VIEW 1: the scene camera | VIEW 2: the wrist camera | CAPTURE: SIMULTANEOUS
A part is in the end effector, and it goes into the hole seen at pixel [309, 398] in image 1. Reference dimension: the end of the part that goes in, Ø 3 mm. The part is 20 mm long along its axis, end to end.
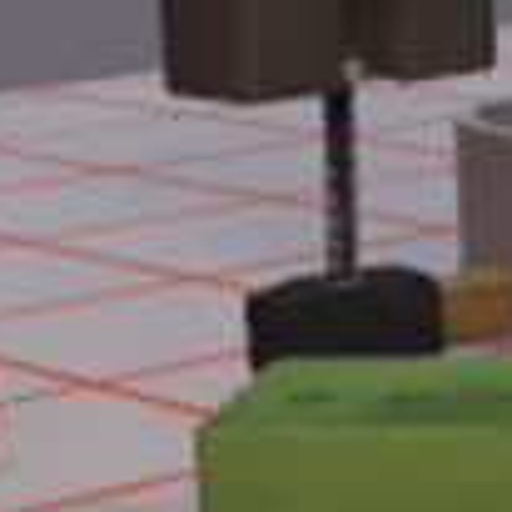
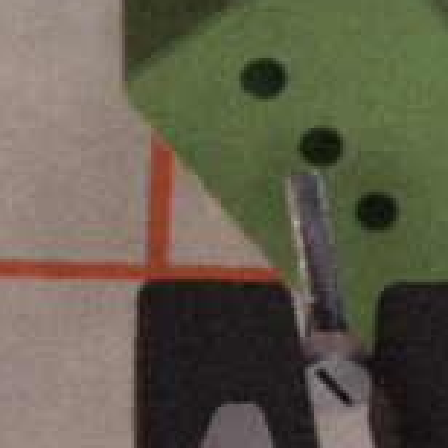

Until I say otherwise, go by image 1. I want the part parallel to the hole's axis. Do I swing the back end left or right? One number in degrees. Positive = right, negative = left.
-2

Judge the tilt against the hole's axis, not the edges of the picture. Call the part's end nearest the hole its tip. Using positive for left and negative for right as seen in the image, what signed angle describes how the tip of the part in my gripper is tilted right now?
2°

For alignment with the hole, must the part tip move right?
No

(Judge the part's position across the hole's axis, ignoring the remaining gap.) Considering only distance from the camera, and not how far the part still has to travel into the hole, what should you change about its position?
Move it farther from the camera

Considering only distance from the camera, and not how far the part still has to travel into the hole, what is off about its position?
It is too close to the camera

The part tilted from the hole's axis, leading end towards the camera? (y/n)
No

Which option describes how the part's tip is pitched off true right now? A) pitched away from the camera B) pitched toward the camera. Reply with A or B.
A

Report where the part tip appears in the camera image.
[343, 281]

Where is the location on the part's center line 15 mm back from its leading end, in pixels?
[338, 110]

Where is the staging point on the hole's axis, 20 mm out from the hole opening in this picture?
[295, 170]

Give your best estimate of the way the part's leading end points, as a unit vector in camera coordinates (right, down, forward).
[-0.03, 0.97, 0.24]

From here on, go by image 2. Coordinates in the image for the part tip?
[302, 181]

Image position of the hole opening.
[263, 79]

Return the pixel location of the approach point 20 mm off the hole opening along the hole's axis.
[292, 231]

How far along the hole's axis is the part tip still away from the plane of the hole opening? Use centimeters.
1.03 cm

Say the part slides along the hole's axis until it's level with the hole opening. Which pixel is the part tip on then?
[286, 107]

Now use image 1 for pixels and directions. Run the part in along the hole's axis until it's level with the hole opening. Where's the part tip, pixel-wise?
[349, 398]

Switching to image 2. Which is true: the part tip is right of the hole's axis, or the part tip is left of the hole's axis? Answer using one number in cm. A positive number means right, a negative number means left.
0.15

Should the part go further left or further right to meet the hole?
left
